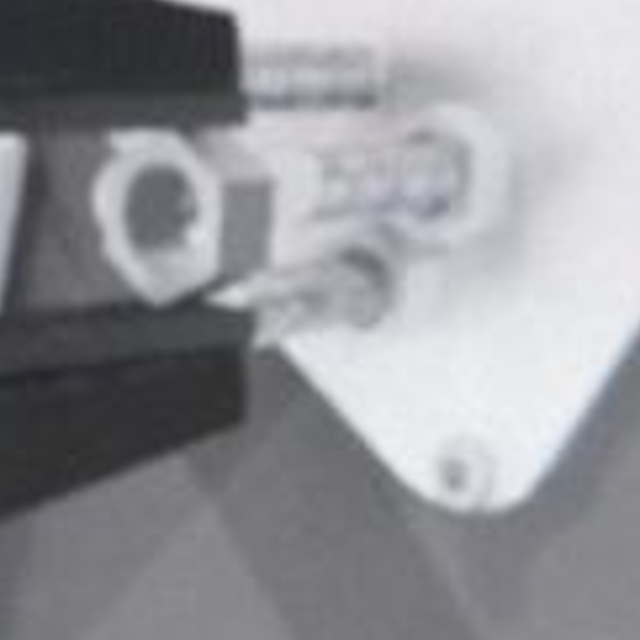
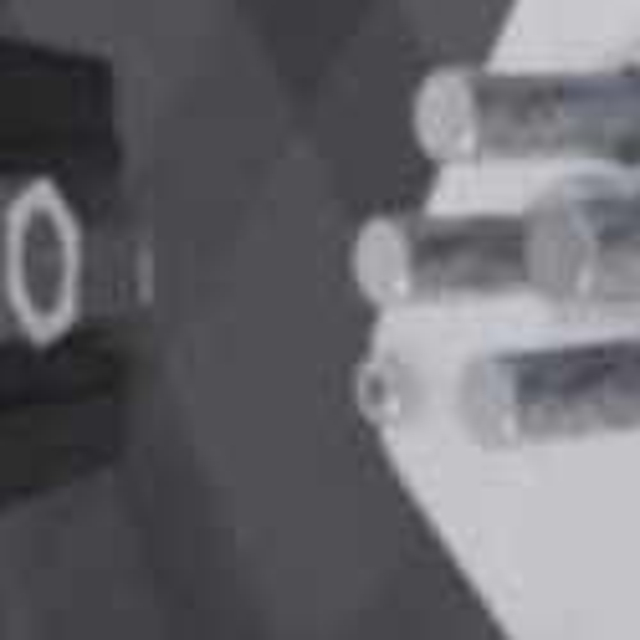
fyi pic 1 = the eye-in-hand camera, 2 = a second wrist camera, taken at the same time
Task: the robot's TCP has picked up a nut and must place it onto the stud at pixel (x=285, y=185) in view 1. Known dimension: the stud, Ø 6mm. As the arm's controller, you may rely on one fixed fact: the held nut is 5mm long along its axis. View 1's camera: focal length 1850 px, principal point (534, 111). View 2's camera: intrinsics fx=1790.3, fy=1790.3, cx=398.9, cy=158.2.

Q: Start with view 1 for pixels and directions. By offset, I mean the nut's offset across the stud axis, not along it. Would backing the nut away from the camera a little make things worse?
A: No
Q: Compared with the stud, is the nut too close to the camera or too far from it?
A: Too close
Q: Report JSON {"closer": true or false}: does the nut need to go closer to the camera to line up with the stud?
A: {"closer": false}
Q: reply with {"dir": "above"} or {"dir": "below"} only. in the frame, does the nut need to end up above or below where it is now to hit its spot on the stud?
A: {"dir": "above"}
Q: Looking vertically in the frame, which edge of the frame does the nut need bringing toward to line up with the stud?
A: The top edge
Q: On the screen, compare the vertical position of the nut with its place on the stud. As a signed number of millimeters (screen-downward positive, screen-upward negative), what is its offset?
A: +1 mm
